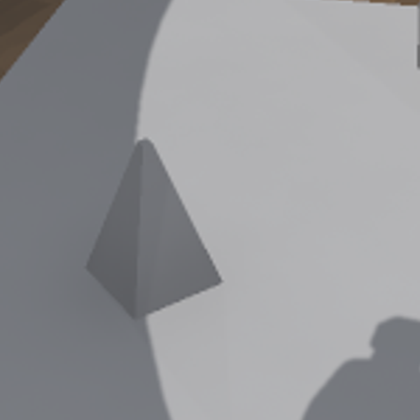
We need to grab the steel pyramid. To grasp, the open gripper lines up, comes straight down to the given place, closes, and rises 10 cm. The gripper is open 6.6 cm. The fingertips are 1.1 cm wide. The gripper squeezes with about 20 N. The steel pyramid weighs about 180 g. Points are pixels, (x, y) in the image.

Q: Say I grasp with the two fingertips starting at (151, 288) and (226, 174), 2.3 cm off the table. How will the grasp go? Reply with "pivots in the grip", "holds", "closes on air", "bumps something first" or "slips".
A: slips
